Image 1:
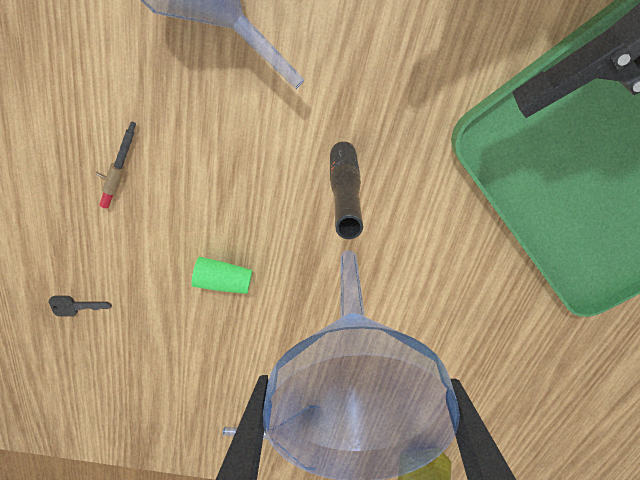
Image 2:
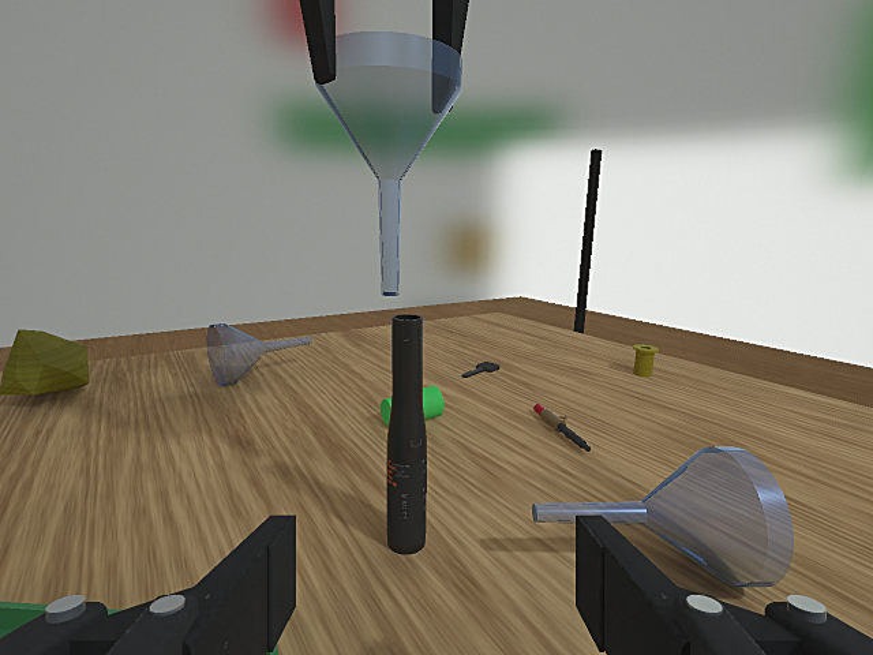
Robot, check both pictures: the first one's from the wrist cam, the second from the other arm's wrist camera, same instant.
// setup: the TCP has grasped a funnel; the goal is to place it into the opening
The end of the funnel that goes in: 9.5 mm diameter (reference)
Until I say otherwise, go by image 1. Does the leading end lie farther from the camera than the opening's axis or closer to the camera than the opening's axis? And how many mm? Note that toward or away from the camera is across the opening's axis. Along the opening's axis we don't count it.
Farther, 11.4 mm

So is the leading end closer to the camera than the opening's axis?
No

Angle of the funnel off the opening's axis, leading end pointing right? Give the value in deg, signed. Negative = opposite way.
0

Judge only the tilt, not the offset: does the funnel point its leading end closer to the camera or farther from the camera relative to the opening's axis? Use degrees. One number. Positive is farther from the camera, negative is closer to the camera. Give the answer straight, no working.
0
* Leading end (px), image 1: (348, 257)
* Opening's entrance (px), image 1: (349, 227)
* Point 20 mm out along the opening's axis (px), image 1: (351, 249)
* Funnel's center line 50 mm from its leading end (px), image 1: (353, 328)
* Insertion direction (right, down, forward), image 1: [0.02, -0.50, 0.87]
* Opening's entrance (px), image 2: (407, 317)
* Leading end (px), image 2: (390, 294)
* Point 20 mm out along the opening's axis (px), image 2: (407, 269)
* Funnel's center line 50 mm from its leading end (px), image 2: (389, 172)
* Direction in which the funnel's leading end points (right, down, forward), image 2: [-0.02, 0.97, 0.24]
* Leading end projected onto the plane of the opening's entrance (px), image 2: (390, 312)
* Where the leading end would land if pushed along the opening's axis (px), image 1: (347, 248)

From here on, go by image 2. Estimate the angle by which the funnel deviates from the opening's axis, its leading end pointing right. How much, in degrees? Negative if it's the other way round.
0
